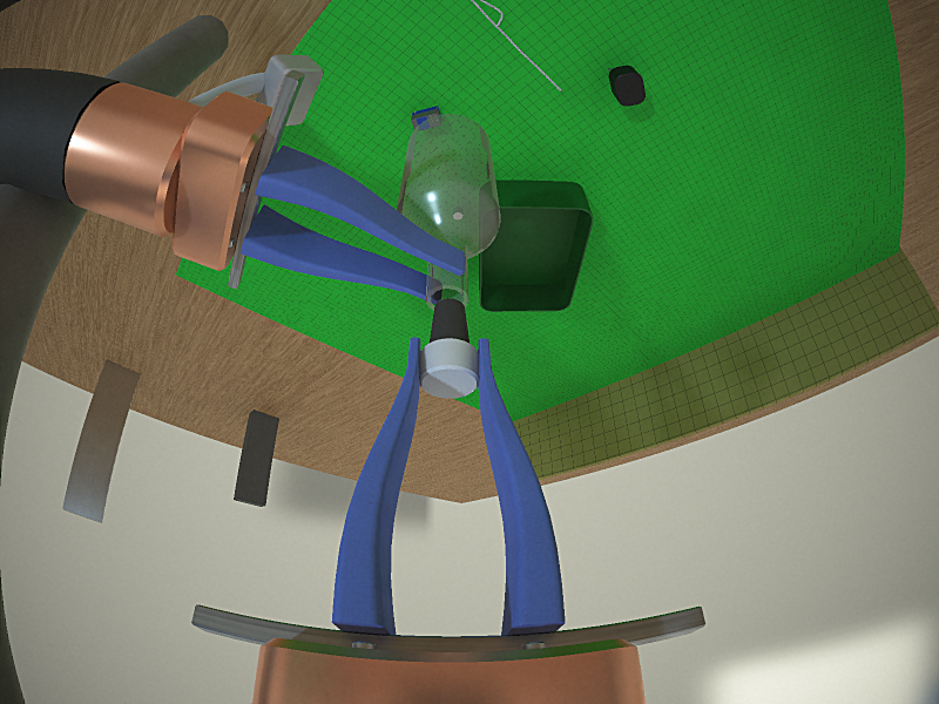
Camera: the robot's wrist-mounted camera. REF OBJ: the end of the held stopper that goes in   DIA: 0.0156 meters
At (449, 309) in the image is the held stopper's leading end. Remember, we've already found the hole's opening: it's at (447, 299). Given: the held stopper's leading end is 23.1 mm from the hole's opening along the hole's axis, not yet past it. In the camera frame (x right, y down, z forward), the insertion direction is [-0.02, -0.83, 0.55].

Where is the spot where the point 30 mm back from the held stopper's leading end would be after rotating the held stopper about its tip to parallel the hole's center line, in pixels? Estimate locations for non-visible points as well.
(449, 370)
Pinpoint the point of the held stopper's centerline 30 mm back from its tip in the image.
(449, 369)
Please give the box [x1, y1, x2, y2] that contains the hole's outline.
[430, 288, 463, 310]
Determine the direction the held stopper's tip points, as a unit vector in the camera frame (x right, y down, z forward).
[-0.01, -0.81, 0.58]
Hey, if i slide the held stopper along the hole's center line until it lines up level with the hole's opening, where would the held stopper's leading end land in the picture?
(449, 270)
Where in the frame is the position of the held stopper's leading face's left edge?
(434, 309)
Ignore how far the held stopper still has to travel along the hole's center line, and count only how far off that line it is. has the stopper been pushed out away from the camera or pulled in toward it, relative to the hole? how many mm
pulled in toward the camera, 20.2 mm
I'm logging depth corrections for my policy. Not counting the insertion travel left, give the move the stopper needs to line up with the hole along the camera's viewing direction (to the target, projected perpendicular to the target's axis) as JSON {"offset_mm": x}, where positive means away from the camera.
{"offset_mm": 20.2}
